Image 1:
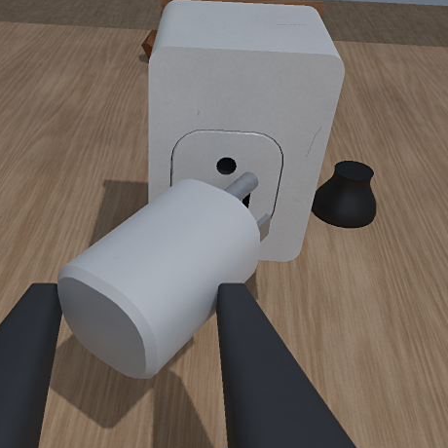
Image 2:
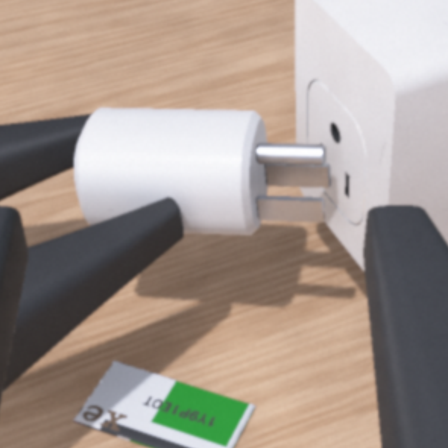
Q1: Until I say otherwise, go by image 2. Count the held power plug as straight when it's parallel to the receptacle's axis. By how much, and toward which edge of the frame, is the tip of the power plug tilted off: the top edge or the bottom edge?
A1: 19° toward the bottom edge

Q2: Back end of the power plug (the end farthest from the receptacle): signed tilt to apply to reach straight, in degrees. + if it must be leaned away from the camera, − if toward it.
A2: -29°

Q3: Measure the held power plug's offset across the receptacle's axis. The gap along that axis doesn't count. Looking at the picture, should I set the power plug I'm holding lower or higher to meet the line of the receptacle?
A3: higher

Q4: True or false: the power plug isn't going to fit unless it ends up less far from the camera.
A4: False

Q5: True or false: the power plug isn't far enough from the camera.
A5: True

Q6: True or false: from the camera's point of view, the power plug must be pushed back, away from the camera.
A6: True
